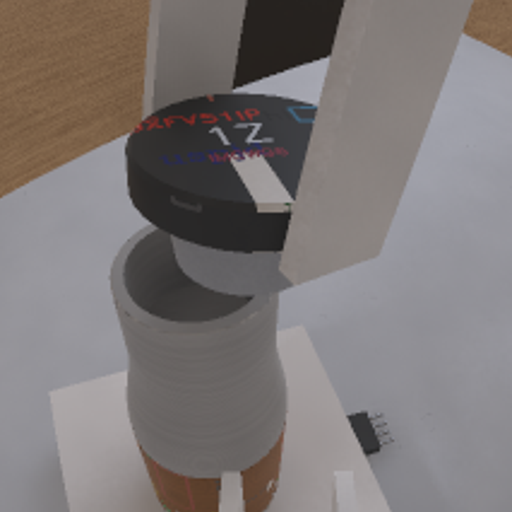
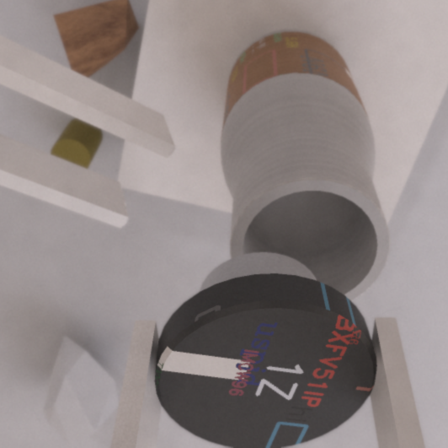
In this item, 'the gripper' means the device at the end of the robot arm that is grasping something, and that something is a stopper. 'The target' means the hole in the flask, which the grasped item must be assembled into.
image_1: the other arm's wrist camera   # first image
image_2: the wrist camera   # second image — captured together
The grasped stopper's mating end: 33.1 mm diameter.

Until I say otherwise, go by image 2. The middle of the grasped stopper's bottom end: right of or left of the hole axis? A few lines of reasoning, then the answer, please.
Leading end at (259, 299), hole at (309, 250)
Gap along the axis ≈ 12.9 mm
Pushed straight in, it lands at (259, 268)
Its miss has a component of 52.0 px left
Scale that way ≈ 3.93 px/mm
Offset = 52.0 / 3.93 = 13.2 mm
=> left
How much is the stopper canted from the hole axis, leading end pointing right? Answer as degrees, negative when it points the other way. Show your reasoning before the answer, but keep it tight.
Leading end at (259, 299)
20 mm back along its center line: (265, 364)
If it were straight, that would be at (259, 358)
The difference has a component of 5.3 px right
At about 4.69 px/mm, that's 5.3 / 4.69 = 1.1 mm
Its tail end leans asin(1.1 / 20) = 3° that way, so its leading end points left
=> -3
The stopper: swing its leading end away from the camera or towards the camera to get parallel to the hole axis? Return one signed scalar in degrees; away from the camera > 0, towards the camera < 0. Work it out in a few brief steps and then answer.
If it were straight, the stopper would be seen about 38° from end-on
It's seen about 43° from end-on
Its tail end leans 43 - 38 = 5° away from the camera, so its leading end points towards the camera
=> 5
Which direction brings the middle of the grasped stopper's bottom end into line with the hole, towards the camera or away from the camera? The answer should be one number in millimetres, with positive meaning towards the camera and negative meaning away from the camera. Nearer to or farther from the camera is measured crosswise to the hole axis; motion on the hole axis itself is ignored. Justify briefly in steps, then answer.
Image 2: leading end at (259, 299), hole at (309, 250)
Image 1: leading end at (245, 248), hole at (194, 266)
Let g be the gap along the axis, d the offset away from image 2's camera, and s the offset to the right in image 2
s ≈ -13.2 mm
In image 2 it looks 10.3 mm out along the axis: 0.55 g + 0.83 d + 0.06 s = 10.3
In image 1 it looks 10.8 mm across the axis (right is positive): 0.86 d - 0.5 s = 10.8
Solving: g = 12.8 mm, d = 4.9 mm
=> 4.9
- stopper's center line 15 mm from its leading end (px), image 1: (249, 187)
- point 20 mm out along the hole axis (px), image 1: (189, 199)
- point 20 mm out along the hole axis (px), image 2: (316, 299)
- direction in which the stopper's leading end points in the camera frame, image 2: [-0.07, -0.59, 0.81]
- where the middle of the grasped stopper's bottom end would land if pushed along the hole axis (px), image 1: (244, 290)
